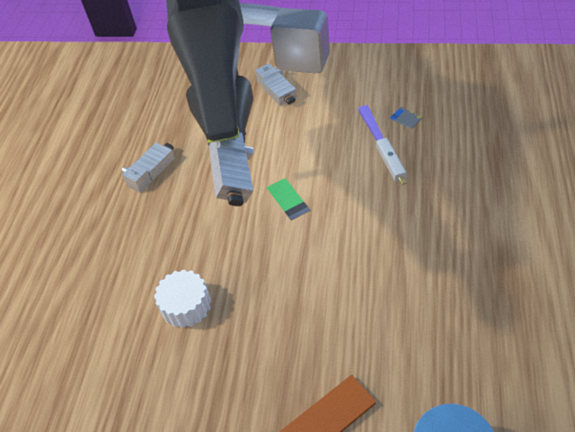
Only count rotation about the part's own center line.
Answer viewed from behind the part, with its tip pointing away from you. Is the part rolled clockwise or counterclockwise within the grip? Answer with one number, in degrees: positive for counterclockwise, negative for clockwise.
+31

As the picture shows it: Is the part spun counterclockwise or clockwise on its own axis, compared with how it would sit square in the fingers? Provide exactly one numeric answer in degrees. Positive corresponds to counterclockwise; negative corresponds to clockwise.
-31

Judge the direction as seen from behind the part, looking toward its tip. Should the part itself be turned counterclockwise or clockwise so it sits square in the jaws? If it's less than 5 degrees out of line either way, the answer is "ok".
clockwise

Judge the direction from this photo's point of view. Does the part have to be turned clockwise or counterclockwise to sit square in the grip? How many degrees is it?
counterclockwise, 31 degrees
